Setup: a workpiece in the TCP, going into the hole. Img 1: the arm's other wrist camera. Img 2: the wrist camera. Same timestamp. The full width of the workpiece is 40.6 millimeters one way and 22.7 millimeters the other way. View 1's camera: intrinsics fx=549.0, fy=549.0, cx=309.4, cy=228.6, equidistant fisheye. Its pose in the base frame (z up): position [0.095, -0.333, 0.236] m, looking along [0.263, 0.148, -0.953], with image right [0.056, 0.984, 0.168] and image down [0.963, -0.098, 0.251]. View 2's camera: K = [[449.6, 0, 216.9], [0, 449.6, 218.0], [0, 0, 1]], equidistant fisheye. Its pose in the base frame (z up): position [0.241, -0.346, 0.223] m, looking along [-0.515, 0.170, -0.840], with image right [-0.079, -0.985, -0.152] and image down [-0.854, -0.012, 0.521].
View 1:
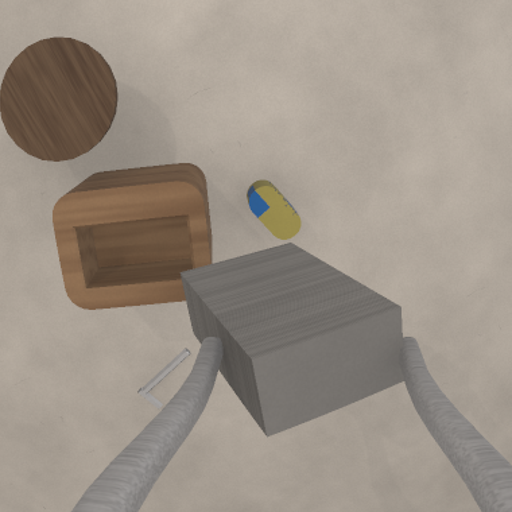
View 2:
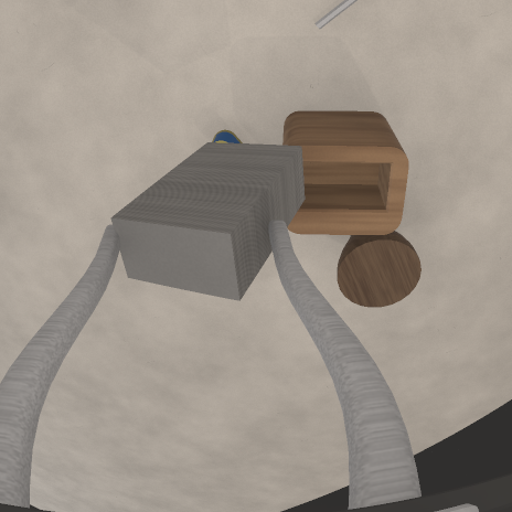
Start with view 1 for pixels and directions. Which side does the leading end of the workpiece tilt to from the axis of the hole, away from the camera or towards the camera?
Away
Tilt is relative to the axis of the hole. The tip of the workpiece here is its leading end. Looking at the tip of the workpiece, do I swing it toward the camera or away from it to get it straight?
Toward
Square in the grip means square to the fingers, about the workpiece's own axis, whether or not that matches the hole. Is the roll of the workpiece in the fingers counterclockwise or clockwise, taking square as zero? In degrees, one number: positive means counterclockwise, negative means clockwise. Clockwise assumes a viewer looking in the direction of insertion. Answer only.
7
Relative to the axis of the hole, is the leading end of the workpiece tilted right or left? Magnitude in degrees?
17° left
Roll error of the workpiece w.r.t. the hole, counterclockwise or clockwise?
Counterclockwise
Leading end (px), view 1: (242, 287)
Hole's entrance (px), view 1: (134, 254)
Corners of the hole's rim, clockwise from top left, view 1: (74, 229), (186, 217), (193, 279), (85, 289)
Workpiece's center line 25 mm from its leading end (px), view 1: (270, 313)
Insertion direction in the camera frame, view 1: [-0.17, -0.25, 0.95]
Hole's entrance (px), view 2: (343, 187)
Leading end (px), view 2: (255, 170)
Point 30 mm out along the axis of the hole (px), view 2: (350, 224)
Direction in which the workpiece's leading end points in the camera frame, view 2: [0.44, -0.48, 0.76]
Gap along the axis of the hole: 10 mm
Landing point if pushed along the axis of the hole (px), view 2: (257, 160)
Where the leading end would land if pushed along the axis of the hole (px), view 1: (240, 278)
